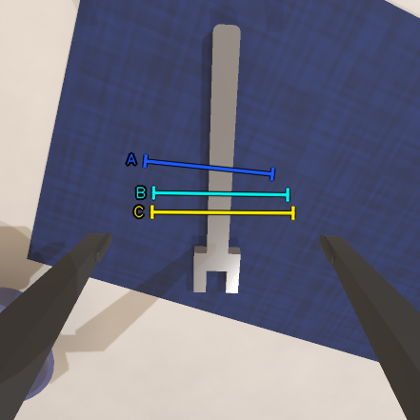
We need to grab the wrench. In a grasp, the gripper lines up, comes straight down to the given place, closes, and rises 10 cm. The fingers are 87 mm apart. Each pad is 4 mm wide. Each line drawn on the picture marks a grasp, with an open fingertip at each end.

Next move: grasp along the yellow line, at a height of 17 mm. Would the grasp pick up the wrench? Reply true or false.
false
